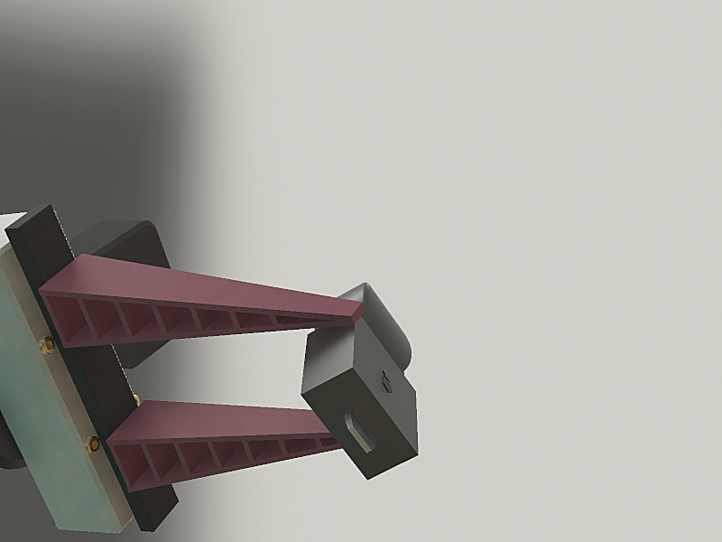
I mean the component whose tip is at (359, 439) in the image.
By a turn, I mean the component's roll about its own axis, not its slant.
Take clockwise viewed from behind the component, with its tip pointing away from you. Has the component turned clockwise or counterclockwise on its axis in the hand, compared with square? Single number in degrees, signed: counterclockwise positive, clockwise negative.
-16
